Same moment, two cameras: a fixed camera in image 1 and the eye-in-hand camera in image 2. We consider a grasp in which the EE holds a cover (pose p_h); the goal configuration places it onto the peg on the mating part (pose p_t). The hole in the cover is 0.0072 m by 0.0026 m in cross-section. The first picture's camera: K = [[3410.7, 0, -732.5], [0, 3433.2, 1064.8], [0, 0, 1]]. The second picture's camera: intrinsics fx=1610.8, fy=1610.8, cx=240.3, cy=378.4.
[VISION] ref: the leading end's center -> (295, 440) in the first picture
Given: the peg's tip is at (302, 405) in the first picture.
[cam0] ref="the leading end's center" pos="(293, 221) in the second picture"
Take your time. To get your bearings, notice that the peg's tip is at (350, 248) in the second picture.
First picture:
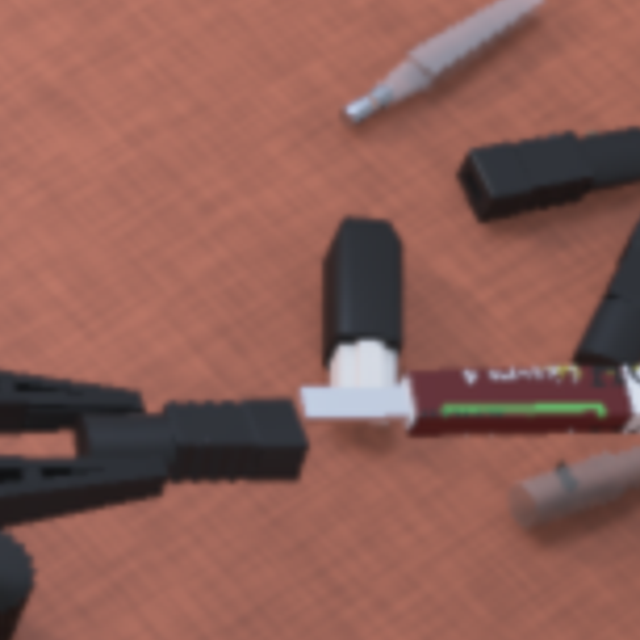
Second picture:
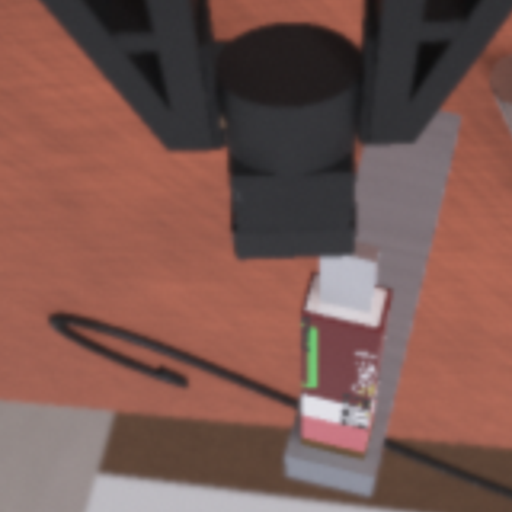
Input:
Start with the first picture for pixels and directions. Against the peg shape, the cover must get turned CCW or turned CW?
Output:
CW

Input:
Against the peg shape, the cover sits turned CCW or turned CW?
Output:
CCW

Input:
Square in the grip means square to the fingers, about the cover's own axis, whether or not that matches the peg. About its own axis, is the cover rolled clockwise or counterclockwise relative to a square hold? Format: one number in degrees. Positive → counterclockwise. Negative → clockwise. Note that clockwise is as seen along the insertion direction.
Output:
0

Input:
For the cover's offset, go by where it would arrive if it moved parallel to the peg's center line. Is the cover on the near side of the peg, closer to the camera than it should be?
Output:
Yes

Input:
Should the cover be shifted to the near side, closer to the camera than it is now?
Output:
No
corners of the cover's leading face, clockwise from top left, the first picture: (292, 396), (311, 444), (298, 483), (280, 435)
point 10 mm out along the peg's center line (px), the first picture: (250, 406)
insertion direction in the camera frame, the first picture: [1.00, -0.03, 0.05]
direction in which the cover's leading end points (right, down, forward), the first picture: [1.00, -0.03, 0.05]
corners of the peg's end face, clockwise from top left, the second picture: (324, 234), (379, 246), (375, 262), (320, 249)
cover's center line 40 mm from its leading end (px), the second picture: (288, 70)
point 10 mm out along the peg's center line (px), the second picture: (352, 218)
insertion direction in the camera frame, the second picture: [0.04, 0.26, 0.96]
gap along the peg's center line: 0.0023 m
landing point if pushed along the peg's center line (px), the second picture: (293, 228)
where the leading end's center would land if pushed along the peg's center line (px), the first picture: (307, 439)
